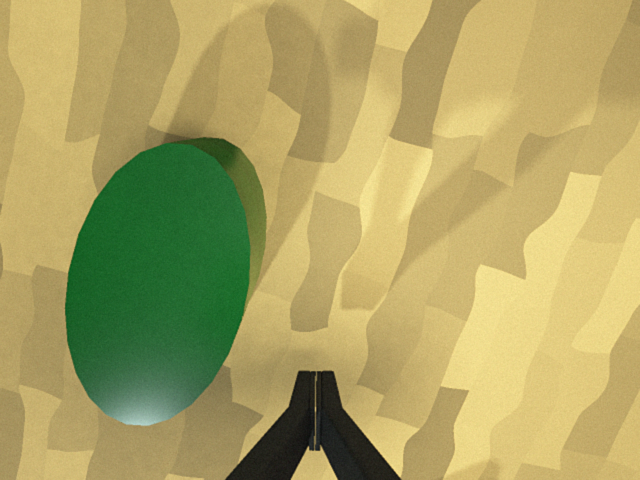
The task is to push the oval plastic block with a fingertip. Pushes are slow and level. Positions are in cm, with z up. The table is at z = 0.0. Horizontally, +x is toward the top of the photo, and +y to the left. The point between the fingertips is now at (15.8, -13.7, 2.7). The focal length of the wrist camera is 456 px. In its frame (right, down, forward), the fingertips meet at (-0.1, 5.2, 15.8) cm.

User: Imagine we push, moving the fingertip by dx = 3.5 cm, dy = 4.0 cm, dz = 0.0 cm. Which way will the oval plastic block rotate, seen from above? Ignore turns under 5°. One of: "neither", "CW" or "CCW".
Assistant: neither

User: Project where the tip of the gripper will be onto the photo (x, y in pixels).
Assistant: (191, 296)

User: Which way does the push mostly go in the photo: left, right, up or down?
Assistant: left

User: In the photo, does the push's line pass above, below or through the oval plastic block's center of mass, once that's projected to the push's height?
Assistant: Through it

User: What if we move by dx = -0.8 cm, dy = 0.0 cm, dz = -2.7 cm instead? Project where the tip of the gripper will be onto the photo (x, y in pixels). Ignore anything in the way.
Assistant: (316, 369)

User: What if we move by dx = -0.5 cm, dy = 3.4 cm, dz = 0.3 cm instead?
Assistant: (216, 408)

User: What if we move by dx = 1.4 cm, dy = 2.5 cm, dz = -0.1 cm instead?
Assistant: (243, 353)
